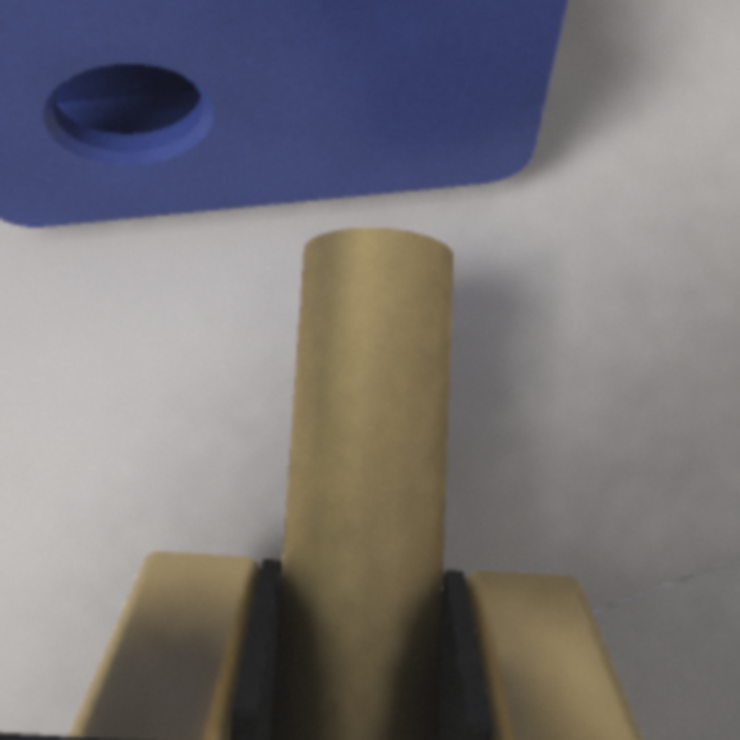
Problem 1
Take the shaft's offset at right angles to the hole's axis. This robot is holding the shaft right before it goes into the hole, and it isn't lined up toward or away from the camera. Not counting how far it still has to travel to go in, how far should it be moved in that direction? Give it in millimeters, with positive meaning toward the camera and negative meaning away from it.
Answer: +0.9 mm

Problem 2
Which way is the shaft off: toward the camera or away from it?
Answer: Away from the camera, 0.9 mm.

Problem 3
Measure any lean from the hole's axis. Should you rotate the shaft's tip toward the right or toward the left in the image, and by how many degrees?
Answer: Toward the left, 9°

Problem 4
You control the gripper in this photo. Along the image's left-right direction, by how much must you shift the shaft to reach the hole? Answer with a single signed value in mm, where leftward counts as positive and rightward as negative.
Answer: +25.0 mm

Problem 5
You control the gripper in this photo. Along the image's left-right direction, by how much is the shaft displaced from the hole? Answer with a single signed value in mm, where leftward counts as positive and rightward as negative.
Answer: -25.0 mm

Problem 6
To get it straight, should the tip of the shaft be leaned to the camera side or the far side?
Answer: Lean it 10° to the far side.

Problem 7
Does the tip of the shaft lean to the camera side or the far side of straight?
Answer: It leans to the camera side, by 10°.
